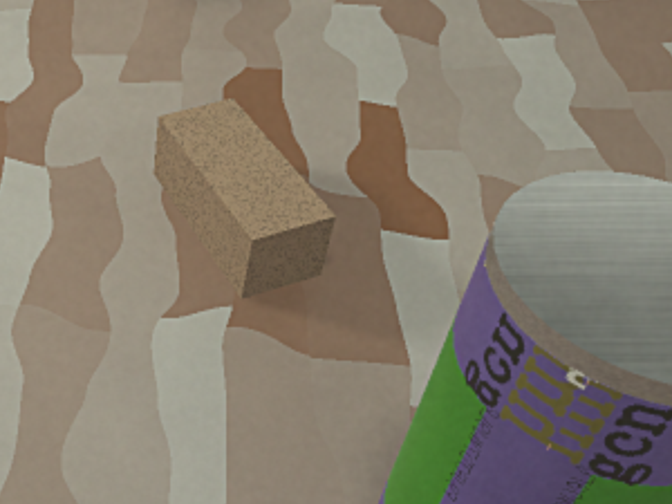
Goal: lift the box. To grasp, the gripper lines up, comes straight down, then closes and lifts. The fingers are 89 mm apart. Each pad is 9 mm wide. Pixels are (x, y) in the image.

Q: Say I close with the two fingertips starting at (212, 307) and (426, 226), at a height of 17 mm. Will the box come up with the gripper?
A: No.
